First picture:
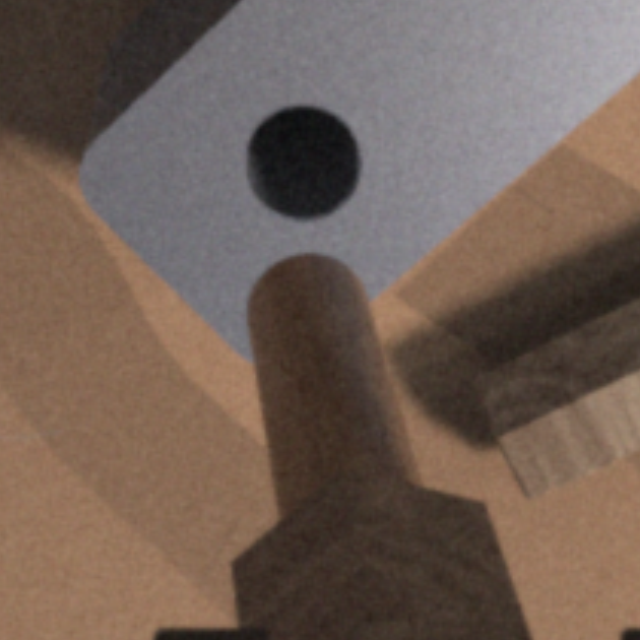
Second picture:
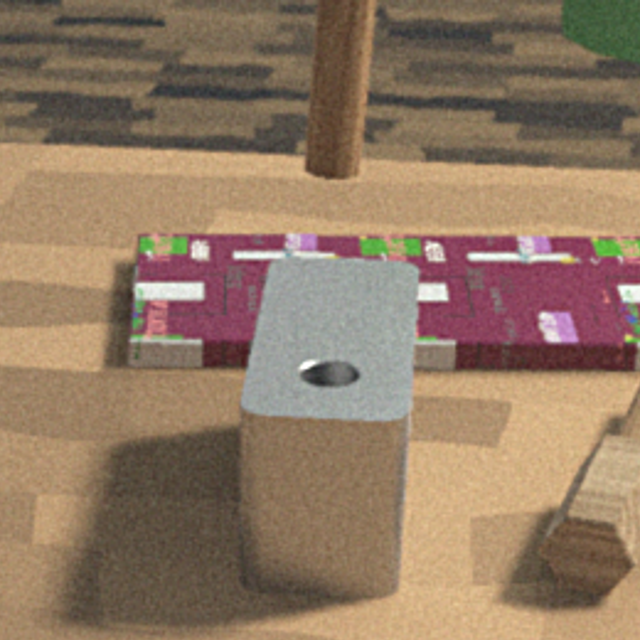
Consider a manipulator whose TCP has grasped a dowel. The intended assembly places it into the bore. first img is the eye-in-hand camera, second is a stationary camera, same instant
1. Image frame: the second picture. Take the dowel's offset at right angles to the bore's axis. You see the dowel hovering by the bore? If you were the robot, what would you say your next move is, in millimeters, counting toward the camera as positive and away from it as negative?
+0.8 mm
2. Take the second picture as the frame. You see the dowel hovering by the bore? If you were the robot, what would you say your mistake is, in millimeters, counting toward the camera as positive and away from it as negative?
-0.8 mm
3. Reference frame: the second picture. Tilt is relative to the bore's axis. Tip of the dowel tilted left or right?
Left
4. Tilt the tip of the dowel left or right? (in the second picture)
Right
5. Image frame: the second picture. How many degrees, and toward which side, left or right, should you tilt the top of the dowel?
3 degrees, left
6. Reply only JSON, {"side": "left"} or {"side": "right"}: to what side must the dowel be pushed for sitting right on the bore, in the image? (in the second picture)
{"side": "right"}
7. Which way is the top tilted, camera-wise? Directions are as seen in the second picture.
Away from the camera.
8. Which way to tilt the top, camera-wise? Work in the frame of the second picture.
Toward the camera.
